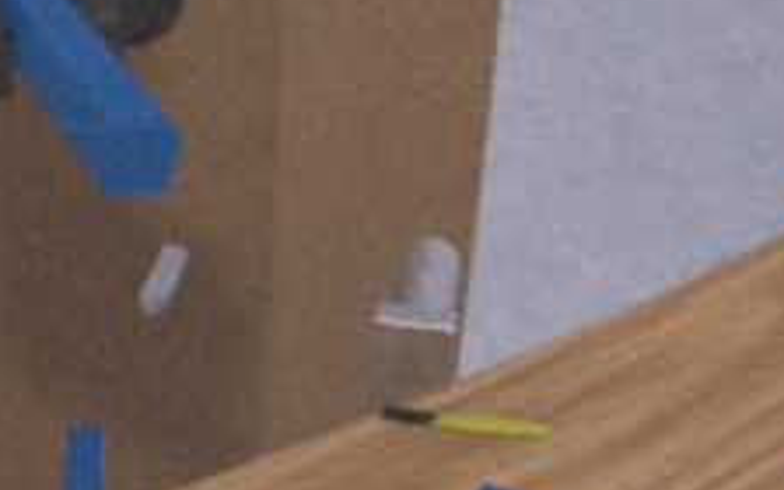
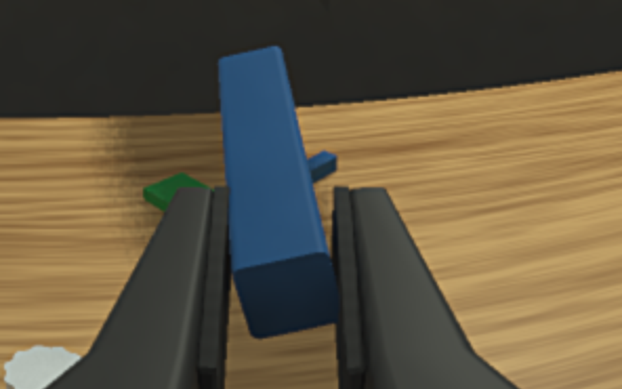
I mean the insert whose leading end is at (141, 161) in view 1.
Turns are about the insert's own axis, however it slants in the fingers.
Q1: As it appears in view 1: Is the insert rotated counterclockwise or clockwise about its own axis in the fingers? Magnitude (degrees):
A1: 12° clockwise

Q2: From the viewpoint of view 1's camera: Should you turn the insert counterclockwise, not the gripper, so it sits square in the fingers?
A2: Yes
